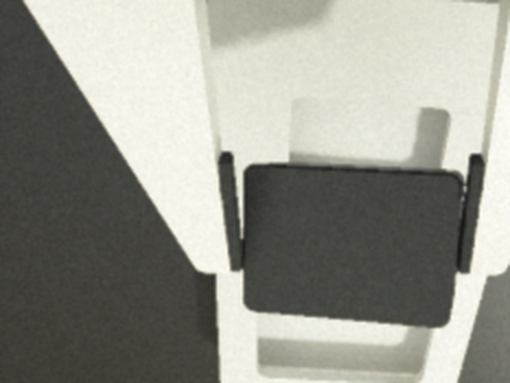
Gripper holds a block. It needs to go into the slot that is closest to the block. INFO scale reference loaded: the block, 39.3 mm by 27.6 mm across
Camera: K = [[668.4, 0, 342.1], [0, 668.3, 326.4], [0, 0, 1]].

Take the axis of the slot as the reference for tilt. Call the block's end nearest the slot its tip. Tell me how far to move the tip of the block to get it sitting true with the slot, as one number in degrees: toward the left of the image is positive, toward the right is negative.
9°

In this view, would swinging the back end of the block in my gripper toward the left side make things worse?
Yes

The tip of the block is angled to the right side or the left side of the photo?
It is angled to the right side.

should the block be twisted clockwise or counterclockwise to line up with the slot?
clockwise

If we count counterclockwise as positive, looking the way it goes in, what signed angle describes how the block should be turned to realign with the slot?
-5°

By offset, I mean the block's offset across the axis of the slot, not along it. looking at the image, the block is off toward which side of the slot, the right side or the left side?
the left side

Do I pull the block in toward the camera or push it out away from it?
Push it out away from the camera, 4 mm.

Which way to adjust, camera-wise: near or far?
Far.

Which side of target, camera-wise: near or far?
Near.

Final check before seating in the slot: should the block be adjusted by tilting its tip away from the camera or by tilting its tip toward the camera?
It should be adjusted by tilting its tip 27° toward the camera.
